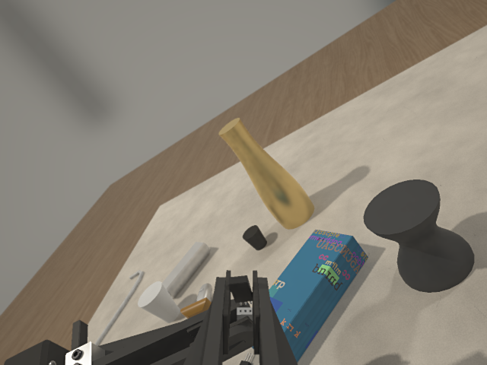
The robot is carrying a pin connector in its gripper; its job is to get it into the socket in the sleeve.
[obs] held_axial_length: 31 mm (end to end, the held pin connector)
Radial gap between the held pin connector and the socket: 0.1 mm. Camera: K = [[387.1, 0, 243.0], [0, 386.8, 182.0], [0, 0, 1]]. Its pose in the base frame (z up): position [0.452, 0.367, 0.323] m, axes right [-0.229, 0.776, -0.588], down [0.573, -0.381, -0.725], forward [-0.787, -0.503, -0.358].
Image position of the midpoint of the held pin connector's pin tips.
[246, 303]

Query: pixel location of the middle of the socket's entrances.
[245, 311]

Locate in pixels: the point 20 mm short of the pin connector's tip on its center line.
[240, 289]

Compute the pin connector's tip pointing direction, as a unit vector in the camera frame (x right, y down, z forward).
[0.12, 0.59, 0.80]

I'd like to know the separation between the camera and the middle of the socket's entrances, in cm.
21.2 cm

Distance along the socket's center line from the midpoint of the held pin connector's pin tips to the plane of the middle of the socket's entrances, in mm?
8.3 mm

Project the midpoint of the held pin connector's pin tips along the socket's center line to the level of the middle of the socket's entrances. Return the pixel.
[245, 311]

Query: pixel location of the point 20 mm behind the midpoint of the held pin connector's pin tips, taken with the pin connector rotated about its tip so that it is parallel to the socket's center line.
[246, 283]

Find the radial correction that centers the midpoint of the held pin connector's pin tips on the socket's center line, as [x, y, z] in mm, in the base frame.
[-0.2, -0.1, 0.1]

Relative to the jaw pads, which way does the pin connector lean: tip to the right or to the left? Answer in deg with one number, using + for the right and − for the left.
+7

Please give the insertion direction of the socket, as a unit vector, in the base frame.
[-0.16, -0.63, -0.76]

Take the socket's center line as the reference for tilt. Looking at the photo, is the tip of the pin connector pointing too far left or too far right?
It's pointing too far right.

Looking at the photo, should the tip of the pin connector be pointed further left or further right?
It should be pointed further left.

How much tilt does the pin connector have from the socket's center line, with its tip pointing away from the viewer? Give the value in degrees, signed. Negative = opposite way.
+8

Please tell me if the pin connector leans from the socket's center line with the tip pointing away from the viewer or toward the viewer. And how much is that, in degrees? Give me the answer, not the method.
8 degrees away
